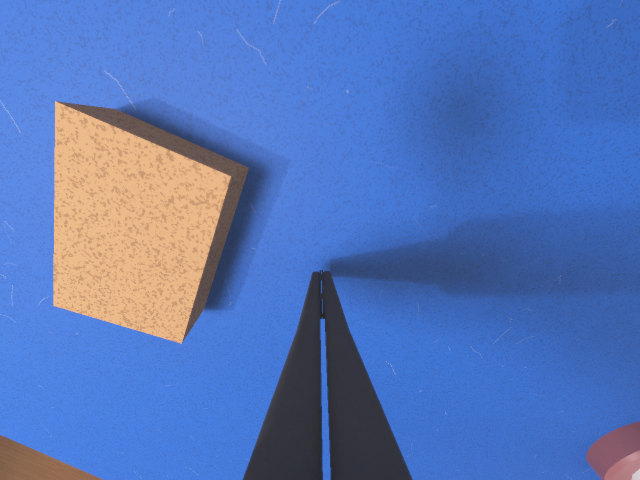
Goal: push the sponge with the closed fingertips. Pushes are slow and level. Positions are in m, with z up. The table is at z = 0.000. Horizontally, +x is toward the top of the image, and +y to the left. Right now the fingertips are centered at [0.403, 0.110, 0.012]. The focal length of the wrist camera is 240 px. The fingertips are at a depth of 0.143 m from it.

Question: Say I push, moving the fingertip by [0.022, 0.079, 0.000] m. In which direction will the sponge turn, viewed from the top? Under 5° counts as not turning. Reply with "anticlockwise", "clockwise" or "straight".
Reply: straight
